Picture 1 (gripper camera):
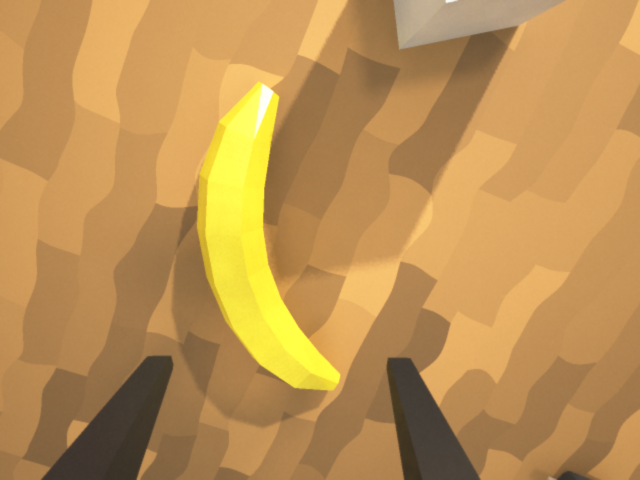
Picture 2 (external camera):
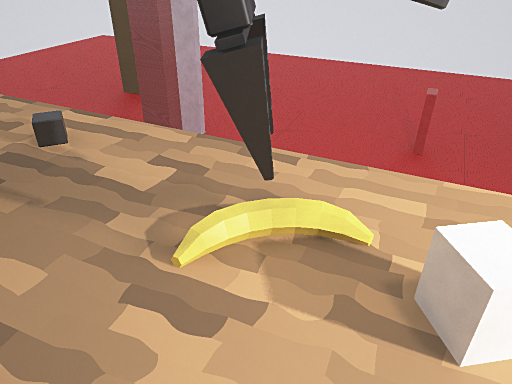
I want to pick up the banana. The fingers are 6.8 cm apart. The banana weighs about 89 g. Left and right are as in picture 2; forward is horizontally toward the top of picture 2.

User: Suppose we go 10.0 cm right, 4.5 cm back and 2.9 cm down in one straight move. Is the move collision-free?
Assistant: Yes
